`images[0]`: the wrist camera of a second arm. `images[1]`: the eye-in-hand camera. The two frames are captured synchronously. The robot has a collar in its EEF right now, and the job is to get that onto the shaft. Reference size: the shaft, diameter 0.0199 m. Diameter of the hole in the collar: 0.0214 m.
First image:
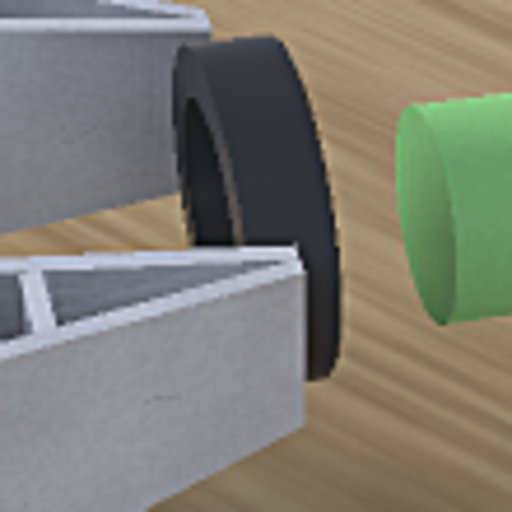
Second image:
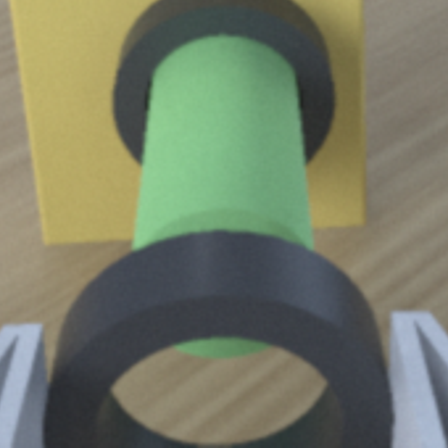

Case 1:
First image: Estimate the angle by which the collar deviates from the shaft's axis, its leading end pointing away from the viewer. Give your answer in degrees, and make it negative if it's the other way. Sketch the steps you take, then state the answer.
If it were straight, the collar would be seen about 79° from end-on
It's seen about 79° from end-on
Its back end leans 79 - 79 = 0°
So: 0
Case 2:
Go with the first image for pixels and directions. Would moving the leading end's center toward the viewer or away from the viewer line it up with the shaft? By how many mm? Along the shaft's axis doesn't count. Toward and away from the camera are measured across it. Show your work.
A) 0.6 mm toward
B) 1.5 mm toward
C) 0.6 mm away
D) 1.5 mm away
The first image: leading end at (297, 209), shaft at (424, 216)
The second image: leading end at (219, 359), shaft at (223, 285)
Let g be the gap along the axis, d the offset away from the first image's camera, and s the offset downward in the first image
s ≈ -2.2 mm
In the first image it looks 11.1 mm out along the axis: 0.97 g + 0.24 d = 11.1
In the second image it looks -0.3 mm across the axis (right is positive): -0.75 d + 0.66 s = -0.3
Solving: g = 11.8 mm, d = -1.5 mm
So: D
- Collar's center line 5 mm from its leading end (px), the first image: (242, 217)
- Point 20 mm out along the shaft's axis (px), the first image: (207, 247)
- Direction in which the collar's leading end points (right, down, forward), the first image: [0.94, -0.19, 0.28]
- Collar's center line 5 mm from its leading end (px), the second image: (219, 406)
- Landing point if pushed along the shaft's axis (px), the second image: (220, 265)
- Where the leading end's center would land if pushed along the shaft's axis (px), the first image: (425, 191)
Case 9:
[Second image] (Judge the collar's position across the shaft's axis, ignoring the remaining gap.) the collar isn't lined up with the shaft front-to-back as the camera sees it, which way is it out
forward, toward the camera
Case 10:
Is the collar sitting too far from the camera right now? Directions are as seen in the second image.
No
